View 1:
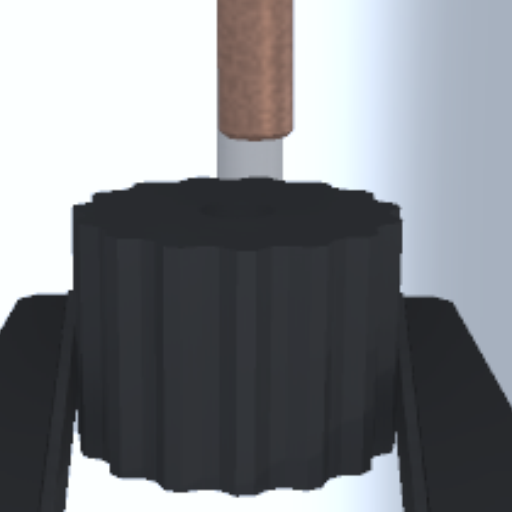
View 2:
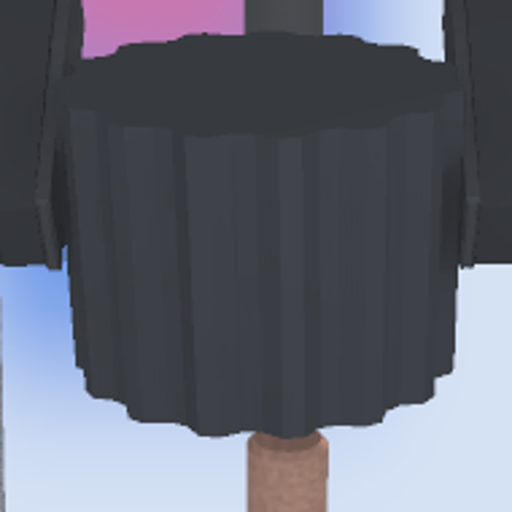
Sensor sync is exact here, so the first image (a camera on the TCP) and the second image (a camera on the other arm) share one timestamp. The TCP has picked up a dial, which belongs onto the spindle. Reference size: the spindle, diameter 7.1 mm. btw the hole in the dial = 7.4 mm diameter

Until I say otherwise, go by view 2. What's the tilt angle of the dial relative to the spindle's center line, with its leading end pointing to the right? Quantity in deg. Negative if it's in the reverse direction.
1

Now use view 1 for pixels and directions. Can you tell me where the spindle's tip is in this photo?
(256,135)

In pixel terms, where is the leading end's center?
(237,209)

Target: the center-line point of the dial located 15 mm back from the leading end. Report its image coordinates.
(236,359)

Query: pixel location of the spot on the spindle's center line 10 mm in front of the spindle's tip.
(257,238)

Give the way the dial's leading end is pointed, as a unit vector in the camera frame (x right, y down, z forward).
[0.01, -0.96, -0.30]

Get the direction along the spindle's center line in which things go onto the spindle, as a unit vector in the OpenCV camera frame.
[-0.01, -0.96, -0.30]

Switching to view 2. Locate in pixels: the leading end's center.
(265,358)

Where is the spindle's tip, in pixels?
(287,437)

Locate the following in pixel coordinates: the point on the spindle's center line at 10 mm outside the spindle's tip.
(288,326)

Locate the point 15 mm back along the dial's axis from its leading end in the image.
(261,180)

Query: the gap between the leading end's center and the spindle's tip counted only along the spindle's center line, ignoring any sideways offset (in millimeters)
7.1 mm

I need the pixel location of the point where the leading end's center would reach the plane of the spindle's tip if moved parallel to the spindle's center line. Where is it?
(265,435)

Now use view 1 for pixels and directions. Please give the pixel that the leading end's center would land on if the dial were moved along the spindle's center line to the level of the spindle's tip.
(236,136)
